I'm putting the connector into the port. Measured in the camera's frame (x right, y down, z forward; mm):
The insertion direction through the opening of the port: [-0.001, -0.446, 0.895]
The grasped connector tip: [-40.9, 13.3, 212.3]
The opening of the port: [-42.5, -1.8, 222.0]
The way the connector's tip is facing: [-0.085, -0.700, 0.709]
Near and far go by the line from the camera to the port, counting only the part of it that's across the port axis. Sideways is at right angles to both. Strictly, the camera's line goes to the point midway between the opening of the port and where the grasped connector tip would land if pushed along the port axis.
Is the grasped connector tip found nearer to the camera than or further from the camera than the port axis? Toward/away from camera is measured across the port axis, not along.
Further
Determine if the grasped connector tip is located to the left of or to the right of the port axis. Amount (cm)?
0.49 cm right
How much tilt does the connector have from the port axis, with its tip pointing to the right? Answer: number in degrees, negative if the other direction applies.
-11
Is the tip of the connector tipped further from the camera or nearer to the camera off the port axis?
Nearer
